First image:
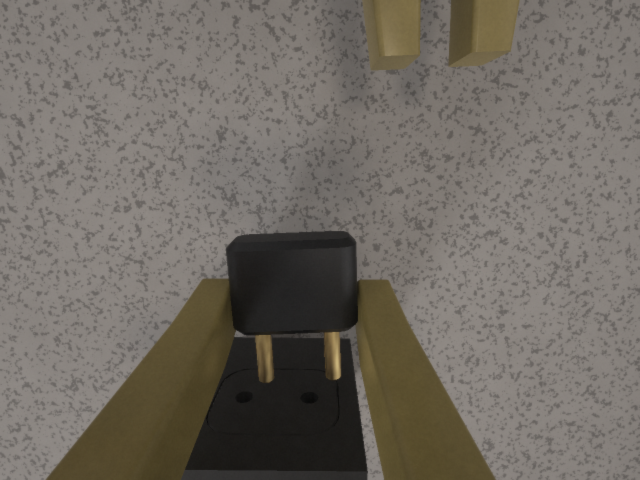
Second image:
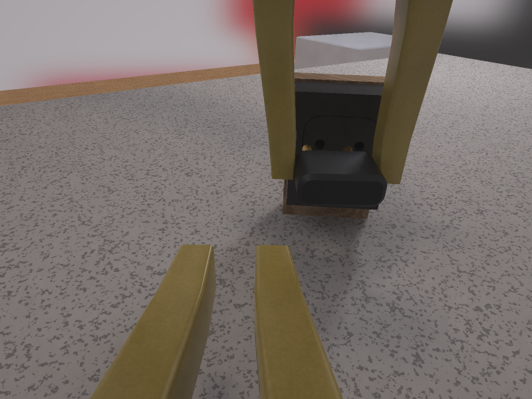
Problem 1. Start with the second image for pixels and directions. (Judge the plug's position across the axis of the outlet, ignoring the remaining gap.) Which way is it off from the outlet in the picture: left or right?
Left
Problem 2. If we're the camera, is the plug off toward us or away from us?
toward us
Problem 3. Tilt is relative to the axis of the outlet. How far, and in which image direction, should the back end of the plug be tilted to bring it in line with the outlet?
2.6° to the left
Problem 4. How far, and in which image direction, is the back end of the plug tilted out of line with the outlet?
2.6° to the right
